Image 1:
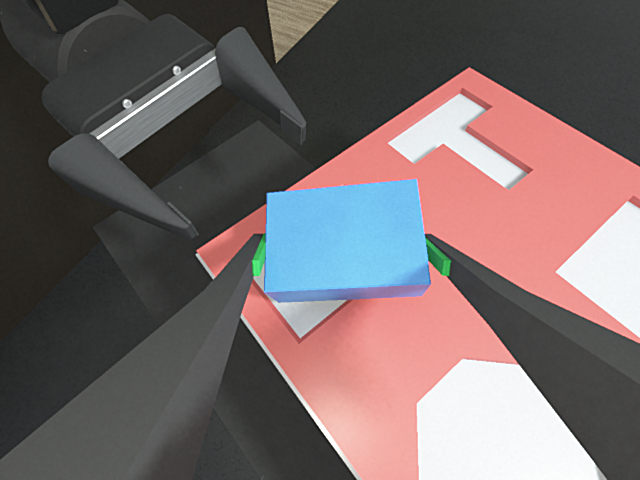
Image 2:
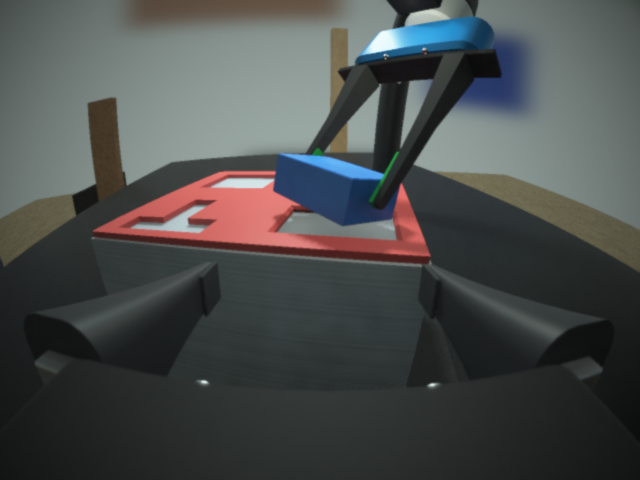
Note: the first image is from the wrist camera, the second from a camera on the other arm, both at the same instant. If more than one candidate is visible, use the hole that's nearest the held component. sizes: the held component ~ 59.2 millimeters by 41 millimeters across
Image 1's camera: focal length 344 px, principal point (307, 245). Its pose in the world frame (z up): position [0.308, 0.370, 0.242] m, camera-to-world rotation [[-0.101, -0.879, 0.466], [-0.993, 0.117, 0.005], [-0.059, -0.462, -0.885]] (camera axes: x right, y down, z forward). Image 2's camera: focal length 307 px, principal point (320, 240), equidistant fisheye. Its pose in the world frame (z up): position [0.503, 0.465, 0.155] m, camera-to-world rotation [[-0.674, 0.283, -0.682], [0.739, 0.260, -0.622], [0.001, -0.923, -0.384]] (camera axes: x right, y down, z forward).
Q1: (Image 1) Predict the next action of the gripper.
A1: Tilt the held component's upper end 6° right and 8° farther from the camera, pivoting on its bottom. Roll it 39° counterclockwise, as seen from its upper end. Shift the held component 9.6 mm left and 2.1 mm farther from the camera. Then slide it straight in.

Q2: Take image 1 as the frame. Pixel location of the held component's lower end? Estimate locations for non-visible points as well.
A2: (345, 253)

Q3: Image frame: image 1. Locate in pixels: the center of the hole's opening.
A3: (323, 254)

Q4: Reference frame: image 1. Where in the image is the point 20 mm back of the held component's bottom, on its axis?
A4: (342, 237)

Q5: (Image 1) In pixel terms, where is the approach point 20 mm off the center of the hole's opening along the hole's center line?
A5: (323, 232)

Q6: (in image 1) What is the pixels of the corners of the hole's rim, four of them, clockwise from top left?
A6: (239, 260), (343, 187), (409, 248), (299, 337)

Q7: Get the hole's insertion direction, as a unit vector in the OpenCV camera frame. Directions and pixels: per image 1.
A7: [0.06, 0.46, 0.88]

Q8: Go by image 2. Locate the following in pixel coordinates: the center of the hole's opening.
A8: (338, 220)

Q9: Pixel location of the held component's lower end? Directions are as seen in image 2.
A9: (330, 205)

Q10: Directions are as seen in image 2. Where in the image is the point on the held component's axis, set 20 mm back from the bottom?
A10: (337, 171)

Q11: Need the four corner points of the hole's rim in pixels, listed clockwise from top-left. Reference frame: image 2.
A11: (293, 206), (393, 211), (398, 238), (271, 230)

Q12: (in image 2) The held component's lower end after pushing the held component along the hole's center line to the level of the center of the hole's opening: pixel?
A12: (330, 215)

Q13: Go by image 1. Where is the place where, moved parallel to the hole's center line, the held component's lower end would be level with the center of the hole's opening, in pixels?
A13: (345, 259)
